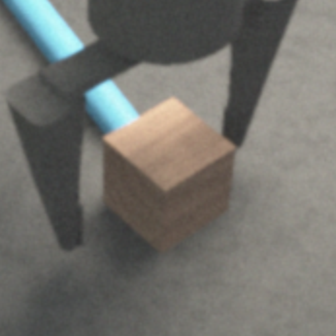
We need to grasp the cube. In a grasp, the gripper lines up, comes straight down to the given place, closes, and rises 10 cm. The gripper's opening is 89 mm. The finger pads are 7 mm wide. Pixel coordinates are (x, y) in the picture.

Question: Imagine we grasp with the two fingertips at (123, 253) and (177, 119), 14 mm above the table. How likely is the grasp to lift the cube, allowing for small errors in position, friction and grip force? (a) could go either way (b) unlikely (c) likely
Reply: a
